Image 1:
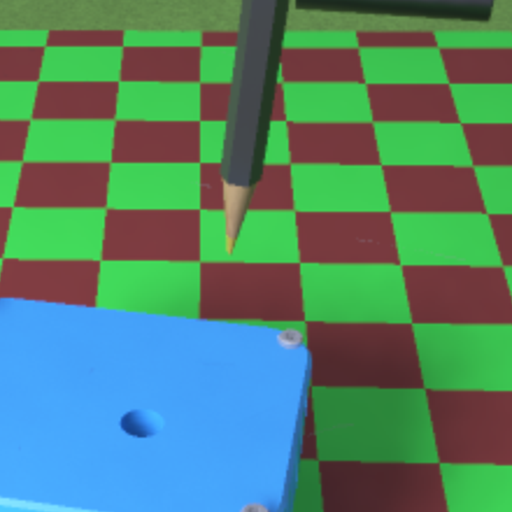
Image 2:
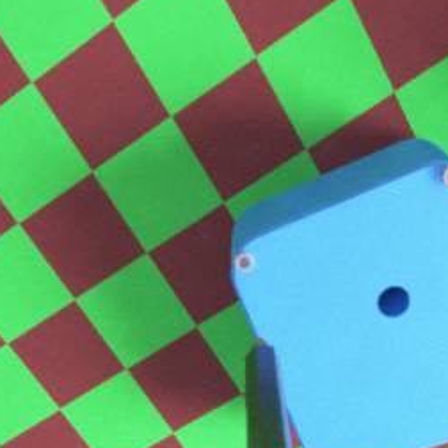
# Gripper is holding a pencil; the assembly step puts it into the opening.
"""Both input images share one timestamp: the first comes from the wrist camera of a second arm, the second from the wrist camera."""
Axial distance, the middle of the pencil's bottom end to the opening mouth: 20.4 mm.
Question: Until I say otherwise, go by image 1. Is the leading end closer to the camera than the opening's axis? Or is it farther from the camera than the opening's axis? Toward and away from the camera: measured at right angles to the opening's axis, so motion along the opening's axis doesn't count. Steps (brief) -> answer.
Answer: Image 1: leading end at (229, 253), opening at (141, 423)
Image 2: leading end at (260, 337), opening at (393, 301)
Let g be the gap along the axis, d the offset away from image 1's camera, and s the offset to the right in image 1
s ≈ 17.2 mm
In image 1 it looks 36.8 mm out along the axis: 0.77 g + 0.64 d - 0.03 s = 36.8
In image 2 it looks -34.3 mm across the axis (right is positive): -1.0 d - 0.03 s = -34.3
Solving: g = 20.4 mm, d = 33.8 mm
Final answer: farther
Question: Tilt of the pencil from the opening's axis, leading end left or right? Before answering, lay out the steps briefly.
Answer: Leading end at (229, 253)
50 mm back along its center line: (261, 31)
If it were straight, that would be at (244, 25)
The difference has a component of 17.0 px right
At about 5.32 px/mm, that's 17.0 / 5.32 = 3.2 mm
Its rear end leans asin(3.2 / 50) = 4° that way, so its leading end points left
Final answer: left
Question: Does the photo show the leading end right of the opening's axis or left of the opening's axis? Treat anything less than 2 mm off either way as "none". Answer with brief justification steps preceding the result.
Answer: Leading end at (229, 253), opening at (141, 423)
Gap along the axis ≈ 20.4 mm
Pushed straight in, it lands at (224, 330)
Its miss has a component of 78.9 px right
Scale that way ≈ 4.58 px/mm
Offset = 78.9 / 4.58 = 17.2 mm
Final answer: right
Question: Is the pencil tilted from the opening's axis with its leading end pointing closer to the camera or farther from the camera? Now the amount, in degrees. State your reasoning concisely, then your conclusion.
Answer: If it were straight, the pencil would be seen about 58° from end-on
It's seen about 56° from end-on
Its rear end leans 58 - 56 = 2° closer to the camera, so its leading end points farther from the camera
Final answer: 2° farther
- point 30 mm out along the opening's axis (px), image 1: (143, 303)
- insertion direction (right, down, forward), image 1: [0.03, 0.72, 0.70]
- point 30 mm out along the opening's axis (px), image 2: (412, 340)
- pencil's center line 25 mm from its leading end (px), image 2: (263, 367)
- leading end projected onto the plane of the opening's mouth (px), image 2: (259, 311)
